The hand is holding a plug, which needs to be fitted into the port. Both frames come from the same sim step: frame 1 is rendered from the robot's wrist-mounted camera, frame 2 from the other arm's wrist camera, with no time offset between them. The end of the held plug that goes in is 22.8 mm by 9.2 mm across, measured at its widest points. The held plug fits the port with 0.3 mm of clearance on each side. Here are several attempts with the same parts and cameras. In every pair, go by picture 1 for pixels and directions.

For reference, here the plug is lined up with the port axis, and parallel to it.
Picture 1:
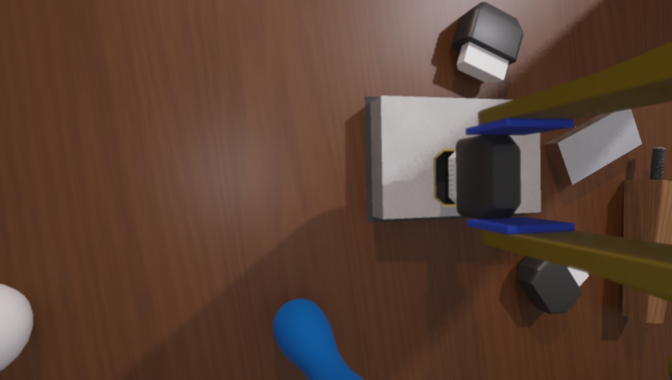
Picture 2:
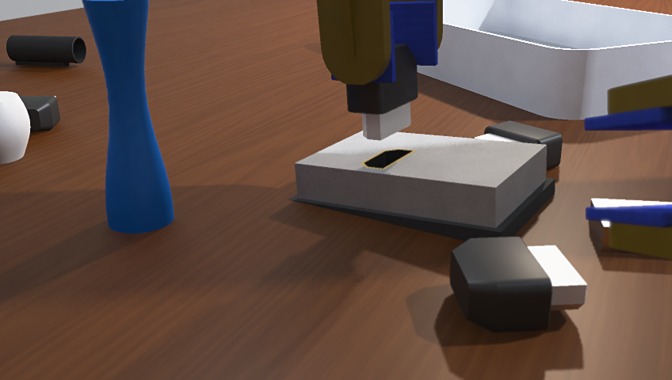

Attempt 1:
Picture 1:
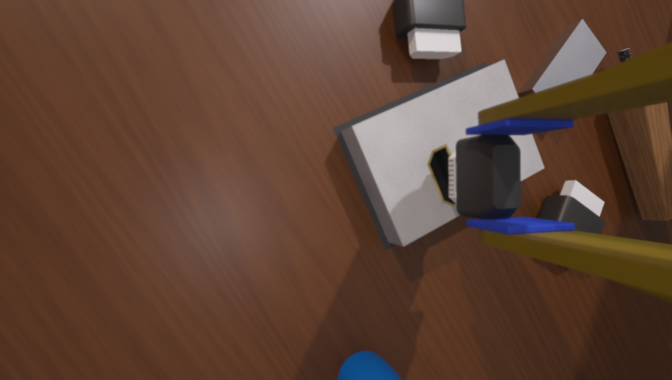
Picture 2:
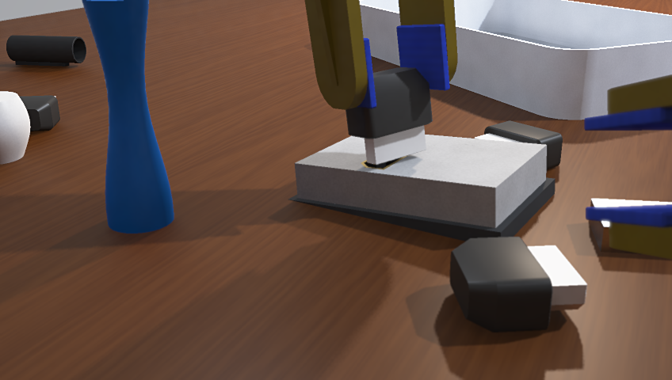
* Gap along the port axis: 1.9 mm

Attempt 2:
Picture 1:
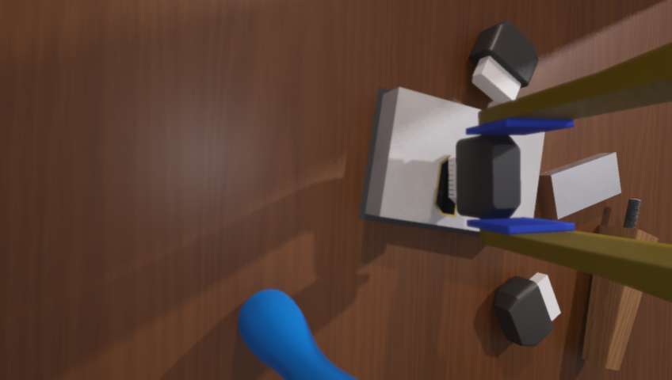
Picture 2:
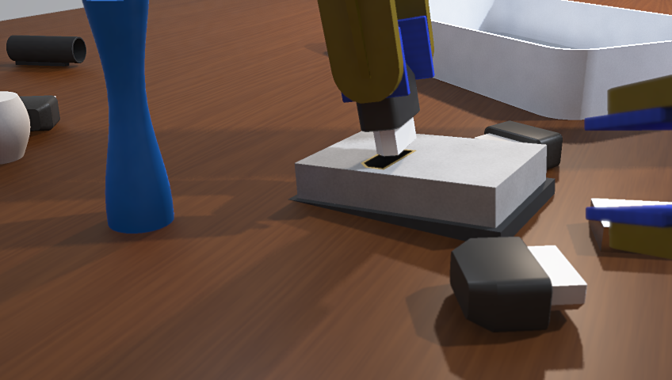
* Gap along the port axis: 3.2 mm
